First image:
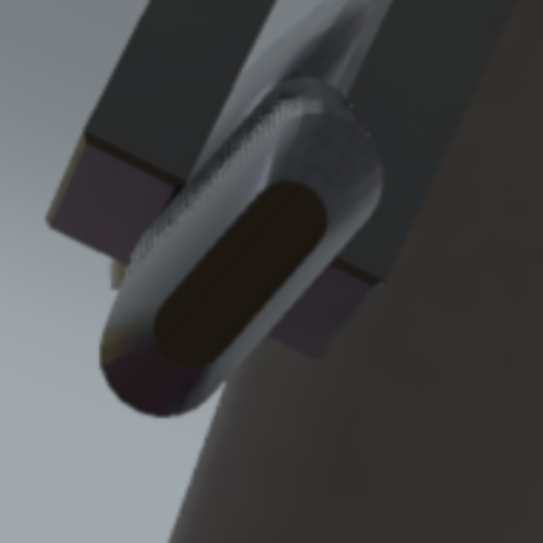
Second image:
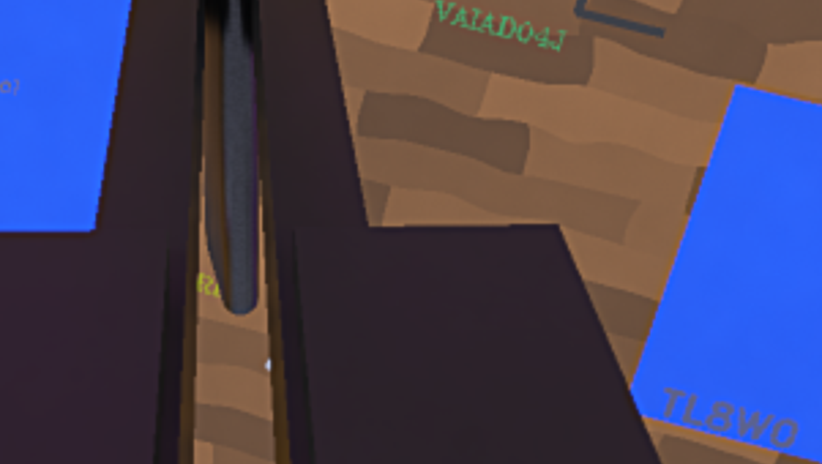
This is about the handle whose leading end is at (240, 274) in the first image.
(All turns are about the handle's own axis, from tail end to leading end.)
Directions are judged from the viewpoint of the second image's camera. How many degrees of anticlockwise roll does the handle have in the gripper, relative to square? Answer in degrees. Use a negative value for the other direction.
+15
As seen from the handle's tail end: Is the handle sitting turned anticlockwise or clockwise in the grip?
Anticlockwise
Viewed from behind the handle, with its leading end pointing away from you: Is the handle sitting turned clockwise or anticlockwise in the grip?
Anticlockwise
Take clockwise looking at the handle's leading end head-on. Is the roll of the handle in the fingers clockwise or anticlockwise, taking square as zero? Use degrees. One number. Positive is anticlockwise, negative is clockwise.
-15
